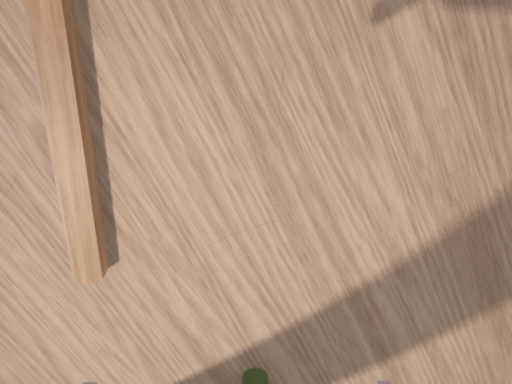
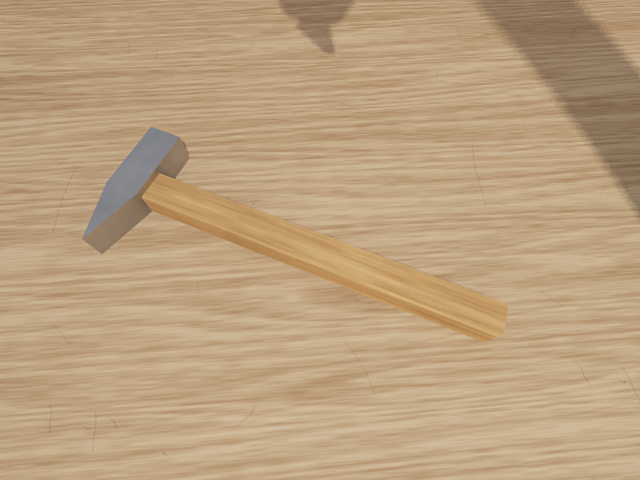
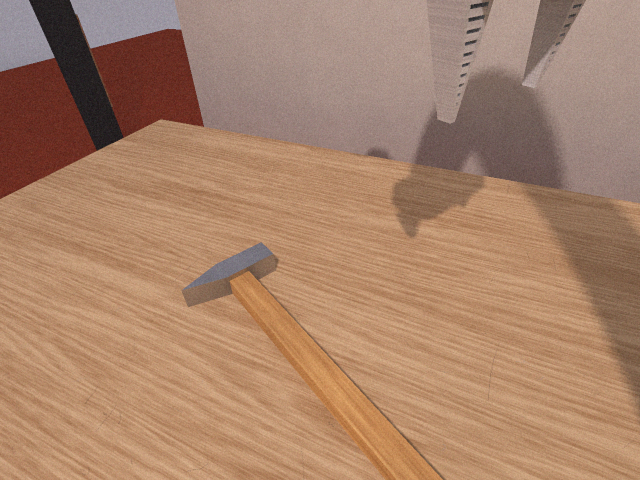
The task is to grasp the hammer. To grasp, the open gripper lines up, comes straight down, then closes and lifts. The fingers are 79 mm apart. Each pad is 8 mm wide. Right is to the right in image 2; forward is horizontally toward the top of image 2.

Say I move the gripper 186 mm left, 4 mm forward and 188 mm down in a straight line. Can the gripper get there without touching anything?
No.
